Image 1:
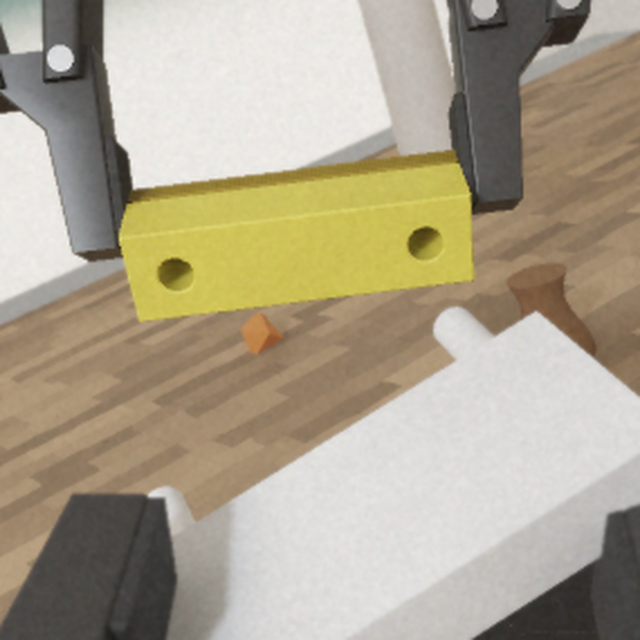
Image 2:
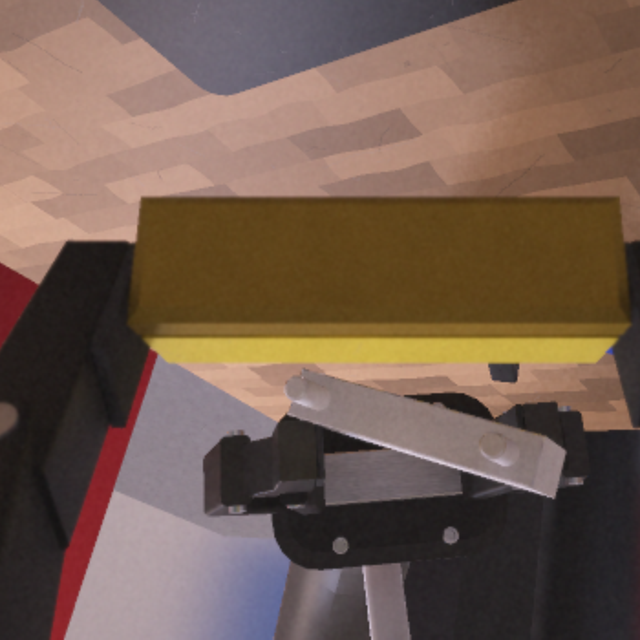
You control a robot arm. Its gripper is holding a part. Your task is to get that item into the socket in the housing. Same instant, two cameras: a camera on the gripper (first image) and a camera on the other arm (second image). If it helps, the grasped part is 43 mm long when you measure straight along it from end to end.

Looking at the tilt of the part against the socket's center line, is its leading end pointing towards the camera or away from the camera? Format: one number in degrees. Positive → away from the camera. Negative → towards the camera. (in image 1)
1.2

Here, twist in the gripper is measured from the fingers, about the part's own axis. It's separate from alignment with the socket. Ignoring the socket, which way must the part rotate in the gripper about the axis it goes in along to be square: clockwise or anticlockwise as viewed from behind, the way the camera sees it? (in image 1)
clockwise

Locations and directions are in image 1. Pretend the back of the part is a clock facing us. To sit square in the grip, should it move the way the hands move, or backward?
It should move the way the hands move, 23.2°.

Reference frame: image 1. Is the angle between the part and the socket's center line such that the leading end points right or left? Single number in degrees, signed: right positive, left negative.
-18.2

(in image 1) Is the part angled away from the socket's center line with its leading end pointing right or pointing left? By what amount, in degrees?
left, 18.2°

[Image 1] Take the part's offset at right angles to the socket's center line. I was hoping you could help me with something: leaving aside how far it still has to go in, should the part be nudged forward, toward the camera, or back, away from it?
back

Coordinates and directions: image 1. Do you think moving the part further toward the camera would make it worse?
Yes

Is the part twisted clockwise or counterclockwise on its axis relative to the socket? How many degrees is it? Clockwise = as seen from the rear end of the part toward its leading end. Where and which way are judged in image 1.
counterclockwise, 17.8°

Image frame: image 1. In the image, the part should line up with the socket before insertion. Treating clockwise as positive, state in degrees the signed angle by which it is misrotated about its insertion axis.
-17.8°
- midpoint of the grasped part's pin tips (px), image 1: (307,412)
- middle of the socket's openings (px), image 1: (301,260)
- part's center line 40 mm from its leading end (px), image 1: (436,596)
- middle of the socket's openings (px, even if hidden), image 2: (382,306)
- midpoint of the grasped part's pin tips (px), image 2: (388,414)
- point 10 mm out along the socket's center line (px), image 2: (383,324)
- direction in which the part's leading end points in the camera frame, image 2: [-0.31, -0.34, -0.89]
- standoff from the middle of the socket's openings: 59.3 mm
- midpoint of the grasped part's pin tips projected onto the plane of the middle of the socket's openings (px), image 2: (384,347)
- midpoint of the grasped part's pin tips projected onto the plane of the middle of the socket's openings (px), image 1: (298,228)
